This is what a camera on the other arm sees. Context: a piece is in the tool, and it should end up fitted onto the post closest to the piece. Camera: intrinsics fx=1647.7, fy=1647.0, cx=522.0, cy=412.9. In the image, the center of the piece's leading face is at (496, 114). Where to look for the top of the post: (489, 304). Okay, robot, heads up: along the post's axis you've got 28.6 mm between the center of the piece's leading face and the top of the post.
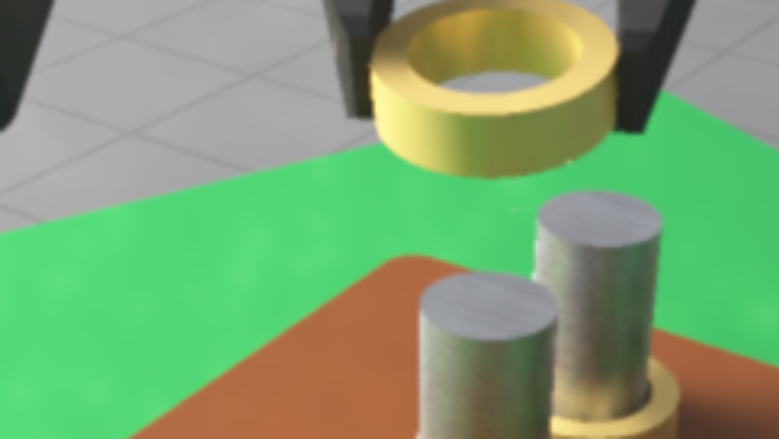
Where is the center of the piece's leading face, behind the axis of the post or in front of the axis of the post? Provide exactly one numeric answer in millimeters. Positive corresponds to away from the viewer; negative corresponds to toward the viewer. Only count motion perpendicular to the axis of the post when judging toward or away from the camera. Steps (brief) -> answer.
Leading end at (496, 114), post at (489, 304)
Gap along the axis ≈ 28.6 mm
Pushed straight on, it lands at (489, 328)
Its miss has a component of 24.4 px toward the viewer
Scale that way ≈ 3.95 px/mm
Offset = 24.4 / 3.95 = 6.2 mm
Answer: -6.2

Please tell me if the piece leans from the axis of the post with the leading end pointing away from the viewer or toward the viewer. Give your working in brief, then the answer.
If it were straight, the piece would be seen about 67° from end-on
It's seen about 59° from end-on
Its top leans 67 - 59 = 8° toward the viewer, so its leading end points away from the viewer
Answer: Away

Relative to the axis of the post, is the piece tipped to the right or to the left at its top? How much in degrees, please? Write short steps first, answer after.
Leading end at (496, 114)
10 mm back along its center line: (492, 36)
If it were straight, that would be at (499, 30)
The difference has a component of 6.4 px to the left
At about 8.96 px/mm, that's 6.4 / 8.96 = 0.7 mm
Its top leans asin(0.7 / 10) = 4° that way, so its leading end points to the right
Answer: 4° left

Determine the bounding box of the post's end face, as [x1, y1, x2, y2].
[420, 271, 558, 339]

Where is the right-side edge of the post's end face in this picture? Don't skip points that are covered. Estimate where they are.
(558, 306)

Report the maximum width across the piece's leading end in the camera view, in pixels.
239

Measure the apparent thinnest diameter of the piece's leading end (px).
124

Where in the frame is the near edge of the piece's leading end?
(495, 180)

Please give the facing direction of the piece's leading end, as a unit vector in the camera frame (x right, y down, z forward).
[0.03, 0.75, 0.66]

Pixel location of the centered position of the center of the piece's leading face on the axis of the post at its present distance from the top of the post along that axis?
(496, 93)
